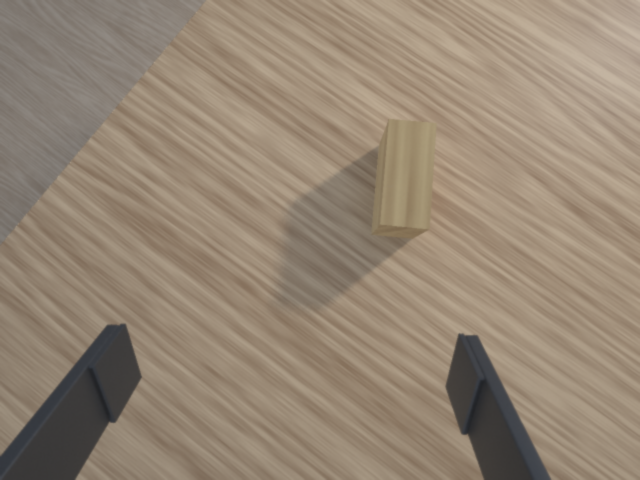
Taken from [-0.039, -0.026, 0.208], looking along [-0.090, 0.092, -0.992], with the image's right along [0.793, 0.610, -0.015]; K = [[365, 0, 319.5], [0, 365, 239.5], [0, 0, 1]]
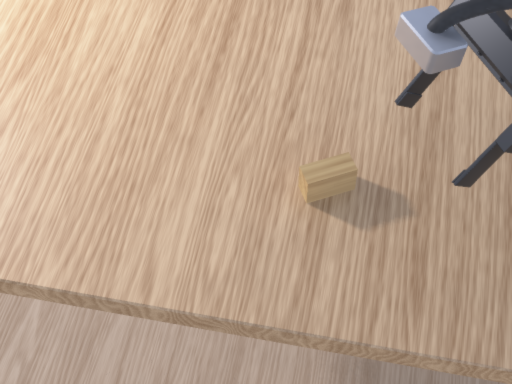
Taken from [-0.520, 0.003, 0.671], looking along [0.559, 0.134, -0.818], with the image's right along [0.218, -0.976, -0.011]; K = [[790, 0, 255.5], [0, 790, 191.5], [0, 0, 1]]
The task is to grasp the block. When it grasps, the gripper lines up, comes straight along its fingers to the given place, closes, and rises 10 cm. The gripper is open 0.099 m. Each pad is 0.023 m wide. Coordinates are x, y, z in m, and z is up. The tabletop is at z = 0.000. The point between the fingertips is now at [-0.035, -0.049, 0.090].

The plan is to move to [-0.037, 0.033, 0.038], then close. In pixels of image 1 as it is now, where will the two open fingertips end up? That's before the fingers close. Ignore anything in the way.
[301, 188] and [509, 192]

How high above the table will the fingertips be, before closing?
0.038 m

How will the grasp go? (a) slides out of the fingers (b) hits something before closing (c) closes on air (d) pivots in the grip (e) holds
e

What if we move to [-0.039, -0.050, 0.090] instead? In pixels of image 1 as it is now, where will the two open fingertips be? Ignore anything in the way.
[123, 342] and [438, 351]

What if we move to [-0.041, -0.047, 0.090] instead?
[124, 332] and [438, 342]

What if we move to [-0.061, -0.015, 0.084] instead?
[152, 219] and [439, 225]
